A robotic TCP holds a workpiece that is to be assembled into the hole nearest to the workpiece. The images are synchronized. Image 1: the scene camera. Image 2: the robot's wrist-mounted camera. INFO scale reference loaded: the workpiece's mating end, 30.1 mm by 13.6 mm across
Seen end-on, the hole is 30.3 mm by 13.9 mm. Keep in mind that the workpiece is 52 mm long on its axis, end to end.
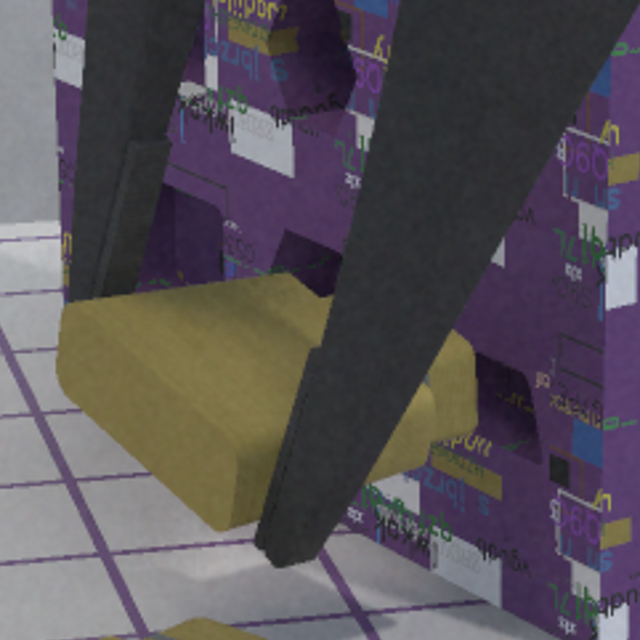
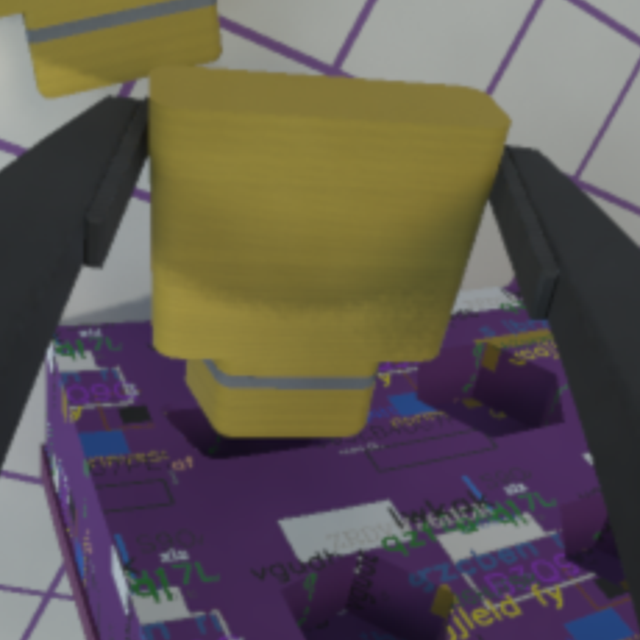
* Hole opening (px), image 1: (480, 399)
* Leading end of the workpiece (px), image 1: (427, 350)
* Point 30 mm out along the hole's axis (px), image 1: (322, 438)
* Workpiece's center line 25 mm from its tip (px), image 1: (294, 381)
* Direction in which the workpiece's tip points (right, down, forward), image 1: [0.78, -0.23, 0.59]
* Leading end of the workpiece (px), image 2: (284, 409)
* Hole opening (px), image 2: (260, 422)
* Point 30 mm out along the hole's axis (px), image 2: (283, 271)
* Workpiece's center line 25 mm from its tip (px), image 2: (305, 272)
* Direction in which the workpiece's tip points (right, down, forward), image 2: [-0.13, 0.94, 0.33]
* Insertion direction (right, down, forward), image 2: [-0.14, 0.94, 0.31]
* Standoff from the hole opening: 11 mm
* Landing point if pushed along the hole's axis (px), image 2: (275, 463)
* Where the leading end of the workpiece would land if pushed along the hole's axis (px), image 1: (486, 337)
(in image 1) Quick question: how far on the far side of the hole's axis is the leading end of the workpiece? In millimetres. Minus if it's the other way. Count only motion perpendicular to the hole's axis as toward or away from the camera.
-6
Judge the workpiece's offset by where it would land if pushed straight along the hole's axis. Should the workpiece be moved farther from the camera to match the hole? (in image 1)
Yes
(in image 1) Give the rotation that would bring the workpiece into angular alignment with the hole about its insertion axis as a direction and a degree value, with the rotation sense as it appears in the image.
anticlockwise 13.1 deg
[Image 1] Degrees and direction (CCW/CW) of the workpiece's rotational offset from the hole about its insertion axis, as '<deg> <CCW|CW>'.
13.1 CW
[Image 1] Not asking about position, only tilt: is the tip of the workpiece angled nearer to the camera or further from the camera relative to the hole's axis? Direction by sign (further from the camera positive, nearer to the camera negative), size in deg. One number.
1.3
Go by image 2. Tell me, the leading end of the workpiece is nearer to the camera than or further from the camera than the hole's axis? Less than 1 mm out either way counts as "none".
Nearer
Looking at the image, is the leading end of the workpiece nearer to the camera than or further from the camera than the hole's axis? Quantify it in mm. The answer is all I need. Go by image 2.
10 mm nearer
